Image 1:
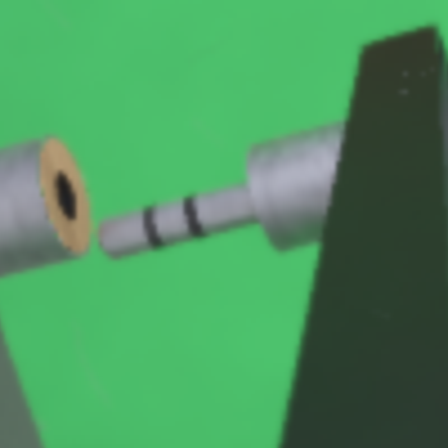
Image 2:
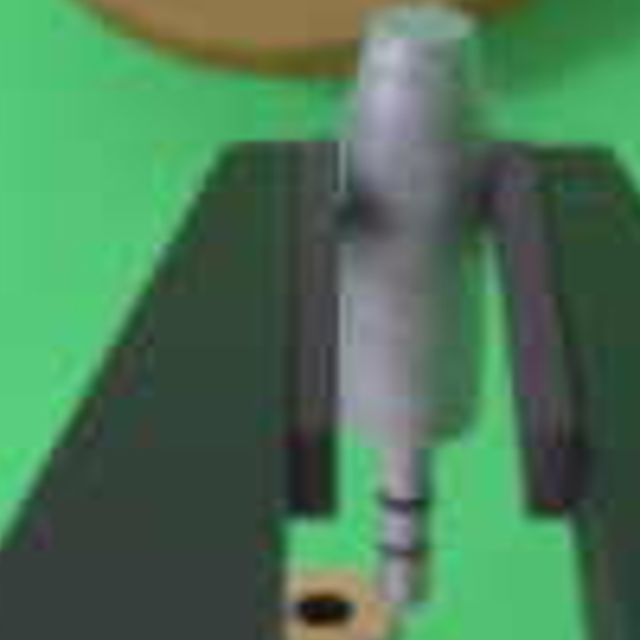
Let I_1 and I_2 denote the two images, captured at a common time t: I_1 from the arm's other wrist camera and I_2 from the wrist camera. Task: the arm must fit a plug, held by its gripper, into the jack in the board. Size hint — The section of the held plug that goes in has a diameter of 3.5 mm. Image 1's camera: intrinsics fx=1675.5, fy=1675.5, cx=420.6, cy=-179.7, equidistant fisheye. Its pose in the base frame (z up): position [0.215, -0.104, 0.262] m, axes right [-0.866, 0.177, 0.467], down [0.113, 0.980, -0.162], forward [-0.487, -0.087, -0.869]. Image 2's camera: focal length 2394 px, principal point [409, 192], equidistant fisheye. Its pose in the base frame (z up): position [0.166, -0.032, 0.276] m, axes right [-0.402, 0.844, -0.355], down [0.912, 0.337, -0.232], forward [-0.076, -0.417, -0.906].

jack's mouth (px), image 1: [65, 196]
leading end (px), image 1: [103, 240]
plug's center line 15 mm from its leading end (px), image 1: [279, 195]
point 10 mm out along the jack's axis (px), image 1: [183, 165]
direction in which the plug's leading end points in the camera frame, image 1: [-0.95, 0.29, 0.10]
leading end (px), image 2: [402, 600]
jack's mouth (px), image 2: [324, 610]
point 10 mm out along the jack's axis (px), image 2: [326, 477]
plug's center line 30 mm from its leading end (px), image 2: [417, 170]
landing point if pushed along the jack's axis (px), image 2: [402, 613]
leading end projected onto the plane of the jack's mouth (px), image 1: [91, 243]
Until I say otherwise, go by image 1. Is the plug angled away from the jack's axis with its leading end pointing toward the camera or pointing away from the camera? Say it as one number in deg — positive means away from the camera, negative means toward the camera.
0
